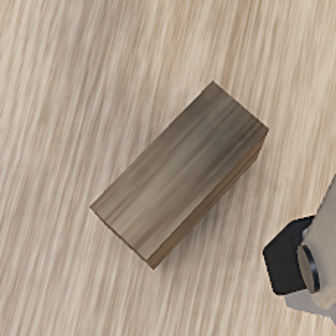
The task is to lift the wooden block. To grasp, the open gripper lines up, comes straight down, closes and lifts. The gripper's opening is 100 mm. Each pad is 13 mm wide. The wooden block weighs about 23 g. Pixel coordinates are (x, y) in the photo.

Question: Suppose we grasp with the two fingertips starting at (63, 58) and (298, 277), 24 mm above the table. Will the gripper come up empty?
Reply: No
